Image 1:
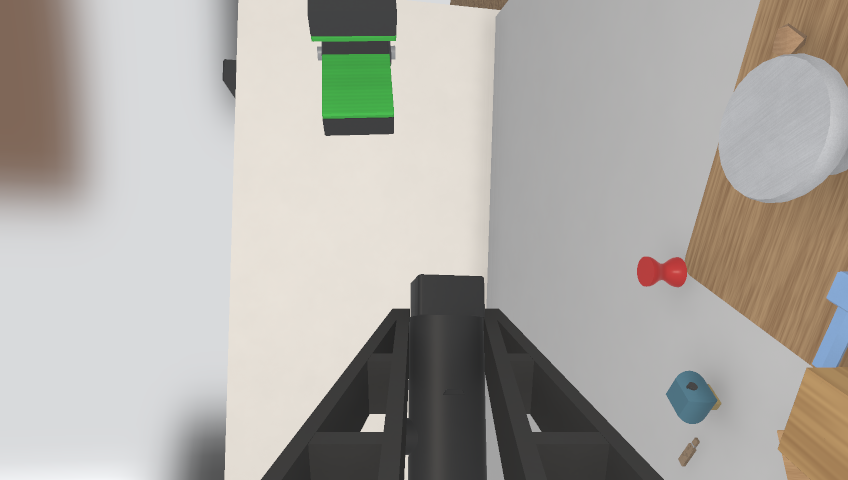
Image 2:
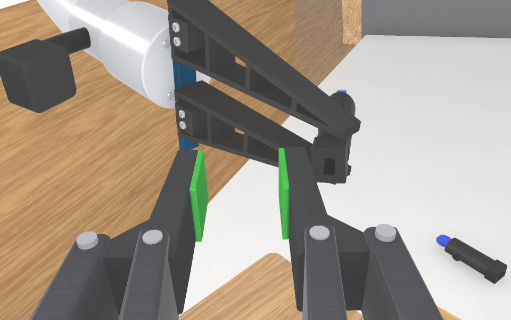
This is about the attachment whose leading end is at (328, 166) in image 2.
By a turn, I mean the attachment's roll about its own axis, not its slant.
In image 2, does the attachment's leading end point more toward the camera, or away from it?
toward
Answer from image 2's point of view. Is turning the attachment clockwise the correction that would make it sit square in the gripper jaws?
yes
